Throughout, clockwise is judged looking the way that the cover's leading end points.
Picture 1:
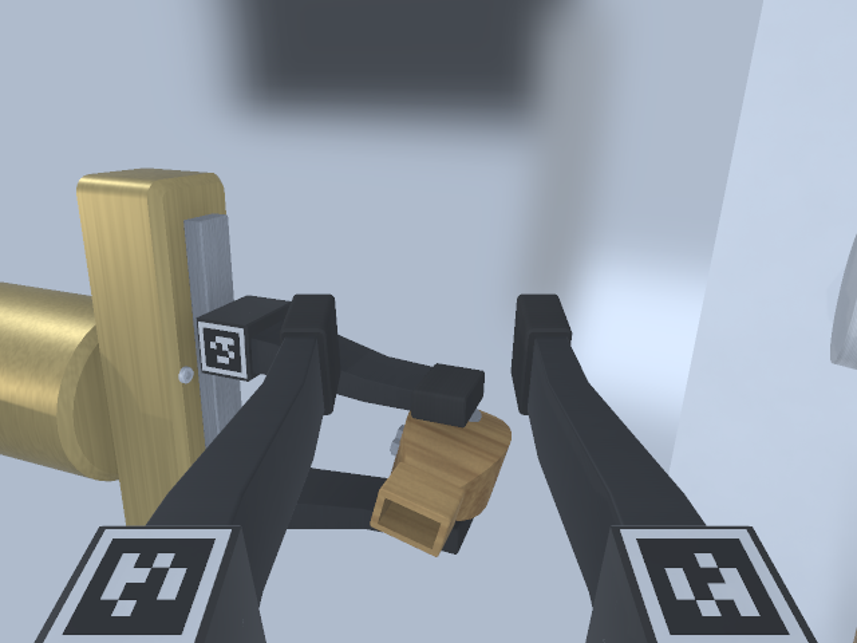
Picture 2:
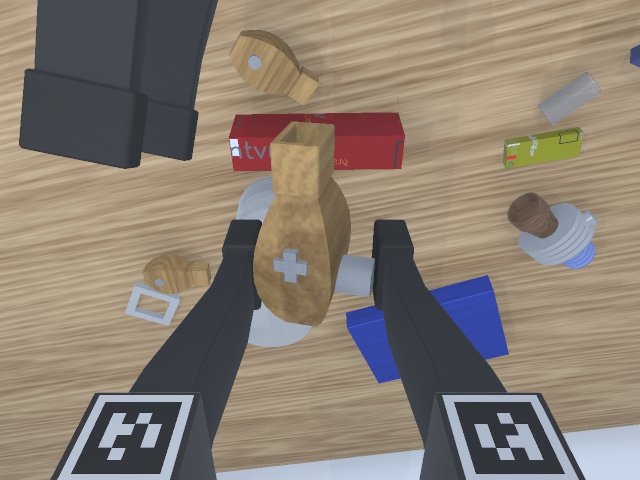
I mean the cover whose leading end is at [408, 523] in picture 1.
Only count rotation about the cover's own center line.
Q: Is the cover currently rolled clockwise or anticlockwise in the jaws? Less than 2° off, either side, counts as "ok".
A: anticlockwise
